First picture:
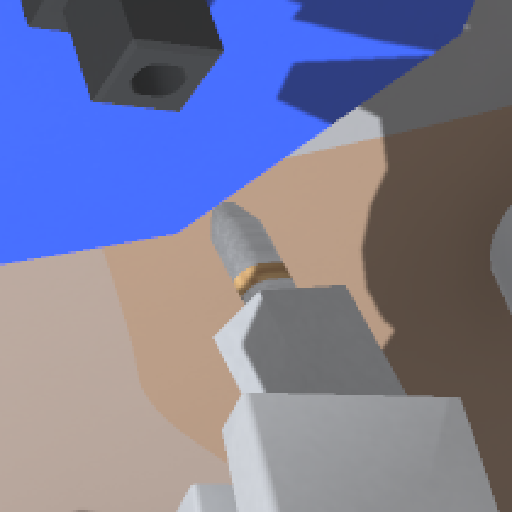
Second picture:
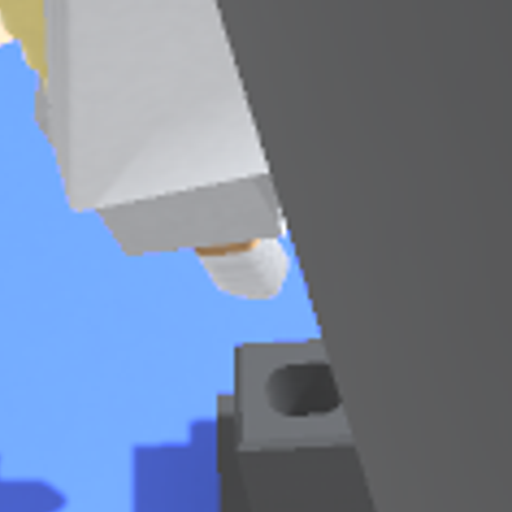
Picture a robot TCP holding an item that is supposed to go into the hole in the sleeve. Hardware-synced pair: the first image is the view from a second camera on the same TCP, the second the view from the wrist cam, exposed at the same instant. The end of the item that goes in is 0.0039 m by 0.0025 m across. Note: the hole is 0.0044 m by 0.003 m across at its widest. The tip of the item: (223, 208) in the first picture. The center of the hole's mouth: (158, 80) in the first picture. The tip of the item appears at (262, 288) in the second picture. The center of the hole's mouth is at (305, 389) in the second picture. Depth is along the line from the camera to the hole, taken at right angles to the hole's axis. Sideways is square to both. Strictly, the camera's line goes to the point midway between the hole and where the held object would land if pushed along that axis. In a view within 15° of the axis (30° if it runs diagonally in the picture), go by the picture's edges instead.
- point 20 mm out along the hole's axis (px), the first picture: (233, 297)
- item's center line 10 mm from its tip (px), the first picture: (286, 324)
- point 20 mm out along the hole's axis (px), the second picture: (266, 197)
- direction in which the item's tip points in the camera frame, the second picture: [0.34, 0.57, 0.75]
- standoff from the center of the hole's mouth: 12.8 mm
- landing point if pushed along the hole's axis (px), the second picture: (287, 405)
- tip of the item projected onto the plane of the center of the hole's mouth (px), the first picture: (176, 73)
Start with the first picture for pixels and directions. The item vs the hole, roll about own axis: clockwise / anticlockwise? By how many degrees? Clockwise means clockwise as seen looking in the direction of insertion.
2.9° clockwise
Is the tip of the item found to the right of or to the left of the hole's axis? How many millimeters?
1.3 mm right
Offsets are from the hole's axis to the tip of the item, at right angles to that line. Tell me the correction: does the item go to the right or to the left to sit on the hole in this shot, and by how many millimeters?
To the left, 1.3 millimeters
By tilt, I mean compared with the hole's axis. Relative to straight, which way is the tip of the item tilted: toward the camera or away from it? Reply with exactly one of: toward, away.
toward
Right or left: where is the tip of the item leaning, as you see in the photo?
left
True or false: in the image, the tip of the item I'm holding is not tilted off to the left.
False
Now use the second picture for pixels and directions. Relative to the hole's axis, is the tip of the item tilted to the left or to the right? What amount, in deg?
10.7° right
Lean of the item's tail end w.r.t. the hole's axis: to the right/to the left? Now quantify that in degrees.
10.7° left
